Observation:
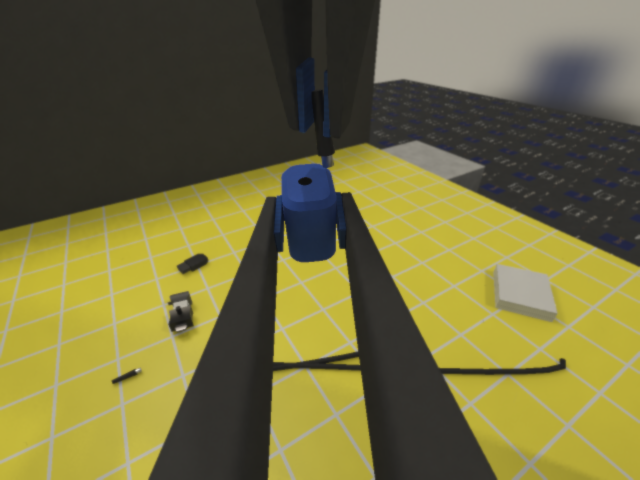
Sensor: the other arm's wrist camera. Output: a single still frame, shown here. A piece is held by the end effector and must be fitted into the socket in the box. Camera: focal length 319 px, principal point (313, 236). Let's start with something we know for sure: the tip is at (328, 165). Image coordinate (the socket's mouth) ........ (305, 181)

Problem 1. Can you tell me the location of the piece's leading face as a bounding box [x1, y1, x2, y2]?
[322, 163, 334, 168]
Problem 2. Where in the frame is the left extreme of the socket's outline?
(298, 181)
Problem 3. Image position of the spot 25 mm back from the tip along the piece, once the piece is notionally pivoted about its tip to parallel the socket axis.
(327, 104)
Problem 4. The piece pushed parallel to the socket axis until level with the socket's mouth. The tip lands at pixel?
(328, 170)
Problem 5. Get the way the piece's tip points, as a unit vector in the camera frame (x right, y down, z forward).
[0.17, 0.84, 0.51]
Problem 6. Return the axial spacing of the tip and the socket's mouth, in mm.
2.3 mm
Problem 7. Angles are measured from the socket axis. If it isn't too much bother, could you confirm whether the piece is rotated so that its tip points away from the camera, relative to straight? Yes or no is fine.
No
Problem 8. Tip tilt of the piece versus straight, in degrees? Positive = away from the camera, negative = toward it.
-13°
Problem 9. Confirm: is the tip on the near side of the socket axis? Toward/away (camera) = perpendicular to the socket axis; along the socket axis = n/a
No
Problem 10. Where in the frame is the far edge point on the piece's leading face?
(328, 163)
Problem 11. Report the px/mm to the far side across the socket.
1.5
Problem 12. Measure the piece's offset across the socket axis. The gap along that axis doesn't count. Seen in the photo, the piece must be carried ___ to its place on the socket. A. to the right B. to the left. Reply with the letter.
B
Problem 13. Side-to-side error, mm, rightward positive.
9.5 mm
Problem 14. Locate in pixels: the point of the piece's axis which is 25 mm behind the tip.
(318, 100)
